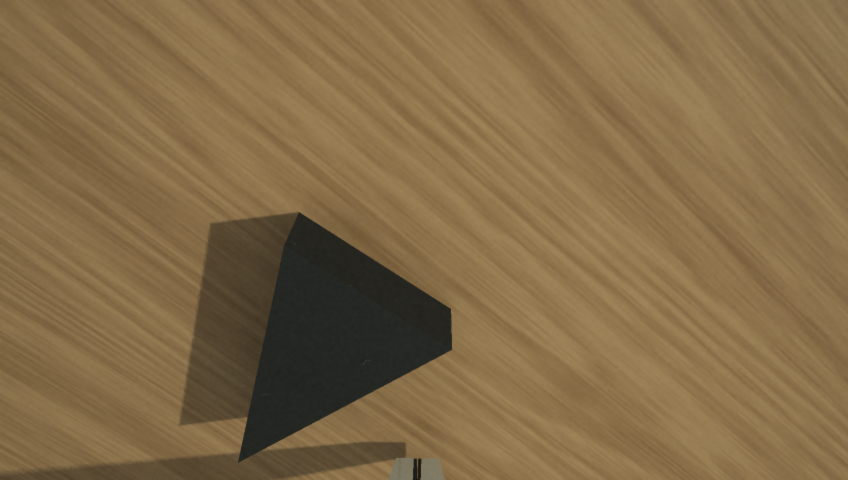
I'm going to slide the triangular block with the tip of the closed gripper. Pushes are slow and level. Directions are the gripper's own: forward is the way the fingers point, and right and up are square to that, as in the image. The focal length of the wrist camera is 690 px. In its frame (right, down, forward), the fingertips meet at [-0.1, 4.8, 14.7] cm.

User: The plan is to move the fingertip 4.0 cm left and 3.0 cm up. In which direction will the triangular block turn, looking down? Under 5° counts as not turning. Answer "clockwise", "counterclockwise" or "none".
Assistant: clockwise
